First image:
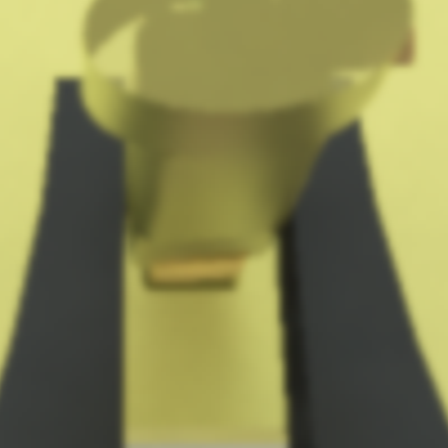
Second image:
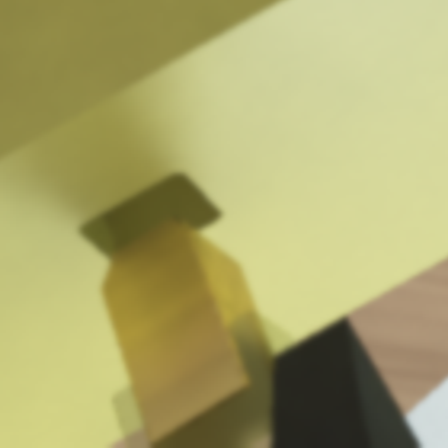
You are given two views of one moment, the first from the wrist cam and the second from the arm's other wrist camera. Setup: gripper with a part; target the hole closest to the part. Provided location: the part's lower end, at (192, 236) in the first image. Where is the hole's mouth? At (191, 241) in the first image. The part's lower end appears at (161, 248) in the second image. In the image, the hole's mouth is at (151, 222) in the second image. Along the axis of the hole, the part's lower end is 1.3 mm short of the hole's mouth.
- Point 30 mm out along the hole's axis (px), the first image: (213, 156)
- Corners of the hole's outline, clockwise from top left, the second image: (73, 228), (180, 168), (227, 216), (124, 273)
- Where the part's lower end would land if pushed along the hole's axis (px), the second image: (152, 223)
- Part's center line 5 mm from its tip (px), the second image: (195, 345)
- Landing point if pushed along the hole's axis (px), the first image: (191, 240)
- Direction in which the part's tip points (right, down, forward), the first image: [-0.01, 0.17, 0.99]
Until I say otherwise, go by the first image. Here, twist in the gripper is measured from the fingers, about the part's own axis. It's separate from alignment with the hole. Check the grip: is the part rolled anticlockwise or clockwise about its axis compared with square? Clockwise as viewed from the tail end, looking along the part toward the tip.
Anticlockwise
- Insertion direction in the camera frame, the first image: [-0.01, 0.17, 0.99]
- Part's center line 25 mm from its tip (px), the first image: (210, 167)
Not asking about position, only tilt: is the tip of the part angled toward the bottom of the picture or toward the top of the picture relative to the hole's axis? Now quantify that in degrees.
0°
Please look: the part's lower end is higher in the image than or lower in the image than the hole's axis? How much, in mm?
0.1 mm higher
